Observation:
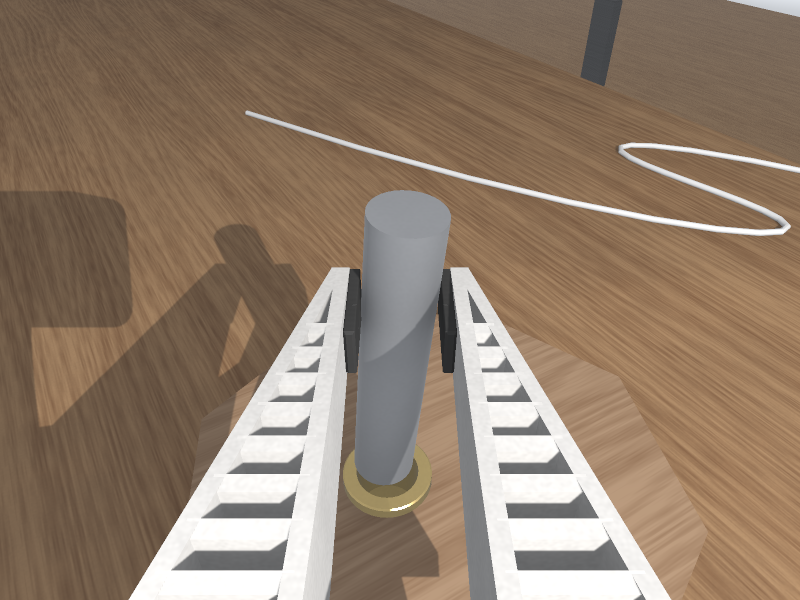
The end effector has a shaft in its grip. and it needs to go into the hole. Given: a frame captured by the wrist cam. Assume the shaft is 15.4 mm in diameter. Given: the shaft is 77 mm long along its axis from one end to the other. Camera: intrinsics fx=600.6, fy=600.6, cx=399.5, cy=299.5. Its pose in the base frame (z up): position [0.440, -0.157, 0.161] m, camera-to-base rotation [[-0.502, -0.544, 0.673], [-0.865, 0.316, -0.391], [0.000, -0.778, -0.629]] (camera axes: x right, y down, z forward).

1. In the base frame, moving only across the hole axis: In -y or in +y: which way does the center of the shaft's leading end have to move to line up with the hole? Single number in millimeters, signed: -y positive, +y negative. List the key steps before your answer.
Move right ≈ 0.9 mm, along [-0.47, -0.88, 0.00]
Move away from the camera ≈ -1.1 mm, along [0.88, -0.47, 0.00]
y: 0.9 × -0.88 + -1.1 × -0.47 = -0.3 mm
Final answer: +0.3
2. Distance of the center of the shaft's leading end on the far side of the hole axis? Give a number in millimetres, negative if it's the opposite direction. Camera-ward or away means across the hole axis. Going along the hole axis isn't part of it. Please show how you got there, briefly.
Tip at (383,459), hole at (387,470)
Gap along the axis ≈ 3.4 mm
Pushed straight in, it lands at (383,466)
Its miss has a component of 3.6 px away from the camera
Scale that way ≈ 3.18 px/mm
Offset = 3.6 / 3.18 = 1.1 mm
Final answer: +1.1
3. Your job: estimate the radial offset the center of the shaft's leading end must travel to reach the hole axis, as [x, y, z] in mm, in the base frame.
[-1.4, -0.3, 0.0]
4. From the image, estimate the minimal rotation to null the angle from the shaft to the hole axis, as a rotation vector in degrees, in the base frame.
[-2, 5, 0]
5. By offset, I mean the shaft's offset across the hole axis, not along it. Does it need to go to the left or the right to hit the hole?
right
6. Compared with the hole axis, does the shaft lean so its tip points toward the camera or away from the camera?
Away
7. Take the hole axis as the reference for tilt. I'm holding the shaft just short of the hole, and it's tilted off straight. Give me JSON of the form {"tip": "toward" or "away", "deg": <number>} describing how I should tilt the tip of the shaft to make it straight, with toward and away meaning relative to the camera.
{"tip": "toward", "deg": 3}
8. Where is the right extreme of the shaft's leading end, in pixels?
(412,459)
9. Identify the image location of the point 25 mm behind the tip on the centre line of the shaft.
(389,398)
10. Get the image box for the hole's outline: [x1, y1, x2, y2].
[356, 445, 418, 497]
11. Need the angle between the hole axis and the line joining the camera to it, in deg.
35
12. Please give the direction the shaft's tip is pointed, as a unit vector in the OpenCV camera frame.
[-0.07, 0.74, 0.66]
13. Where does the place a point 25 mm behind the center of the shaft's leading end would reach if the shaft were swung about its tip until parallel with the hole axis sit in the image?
(381,394)
